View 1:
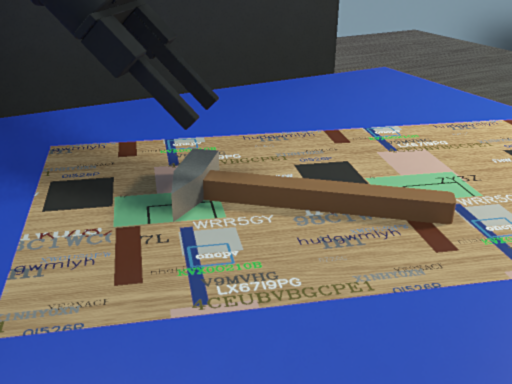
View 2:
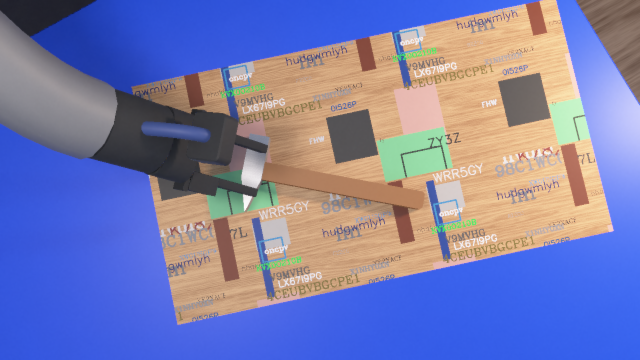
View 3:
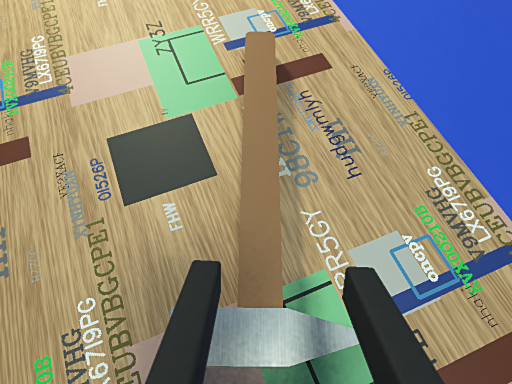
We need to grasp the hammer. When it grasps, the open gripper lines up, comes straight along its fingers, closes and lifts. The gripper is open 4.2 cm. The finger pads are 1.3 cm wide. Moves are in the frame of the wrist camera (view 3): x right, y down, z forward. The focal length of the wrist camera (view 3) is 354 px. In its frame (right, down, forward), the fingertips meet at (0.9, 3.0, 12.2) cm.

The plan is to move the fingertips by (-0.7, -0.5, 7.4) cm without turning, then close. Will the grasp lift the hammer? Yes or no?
Yes

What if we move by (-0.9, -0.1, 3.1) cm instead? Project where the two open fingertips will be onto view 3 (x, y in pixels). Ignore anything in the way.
(206, 258) and (303, 262)

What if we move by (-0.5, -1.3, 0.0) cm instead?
(206, 238) and (327, 243)

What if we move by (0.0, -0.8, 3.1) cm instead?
(228, 240) and (325, 244)

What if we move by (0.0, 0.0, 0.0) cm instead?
(221, 277) and (343, 282)
